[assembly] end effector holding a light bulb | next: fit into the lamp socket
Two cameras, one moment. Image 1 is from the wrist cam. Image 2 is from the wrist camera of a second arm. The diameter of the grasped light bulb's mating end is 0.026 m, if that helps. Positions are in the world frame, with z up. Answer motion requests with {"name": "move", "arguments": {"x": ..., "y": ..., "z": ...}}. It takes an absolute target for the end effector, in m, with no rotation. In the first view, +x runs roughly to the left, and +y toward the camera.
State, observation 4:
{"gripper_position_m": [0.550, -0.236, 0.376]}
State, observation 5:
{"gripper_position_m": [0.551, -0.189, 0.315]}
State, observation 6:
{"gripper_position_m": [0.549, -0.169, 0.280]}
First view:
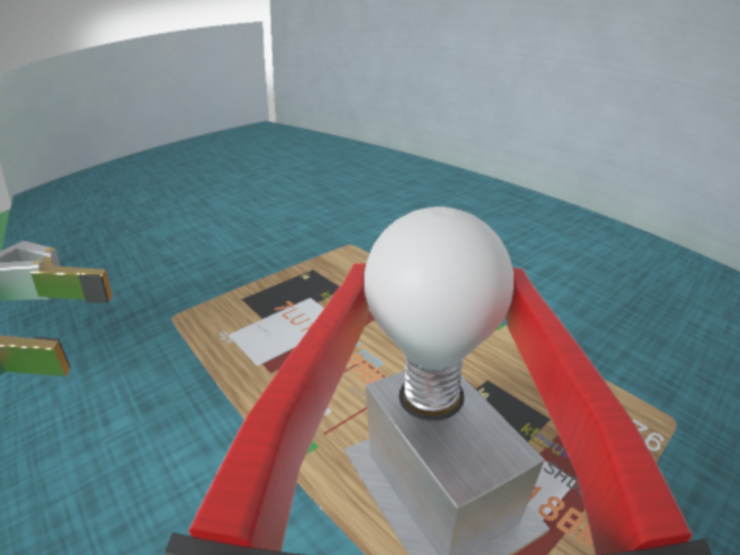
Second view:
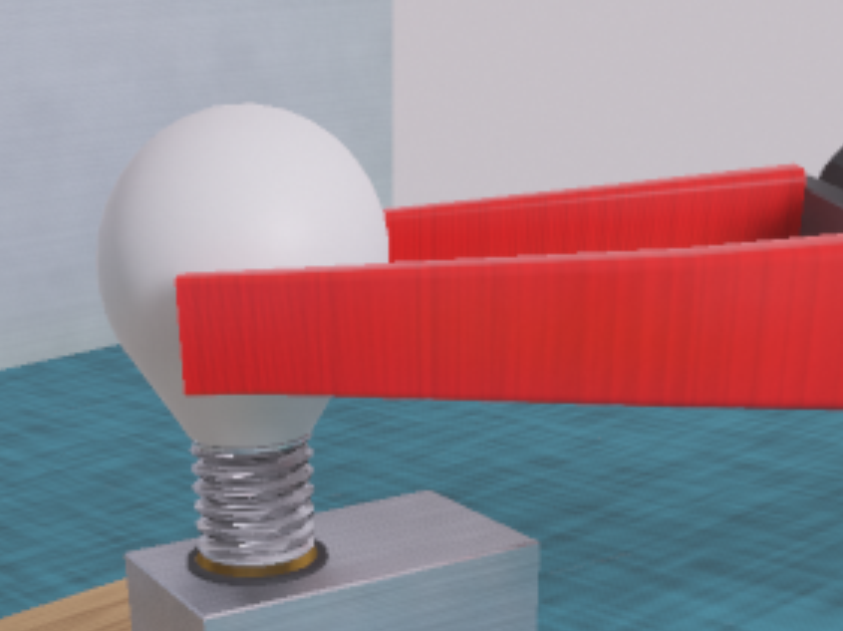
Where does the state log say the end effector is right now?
[0.549, -0.169, 0.280]
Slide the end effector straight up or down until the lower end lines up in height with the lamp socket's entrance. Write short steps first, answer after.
Now at [0.549, -0.169, 0.280]
Move by [0.000, 0.000, -0.002]
x: 0.549 + 0.000 = 0.549
y: -0.169 + 0.000 = -0.169
z: 0.280 - 0.002 = 0.278
Final answer: {"name": "move", "arguments": {"x": 0.549, "y": -0.169, "z": 0.278}}
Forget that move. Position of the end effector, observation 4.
[0.550, -0.236, 0.376]
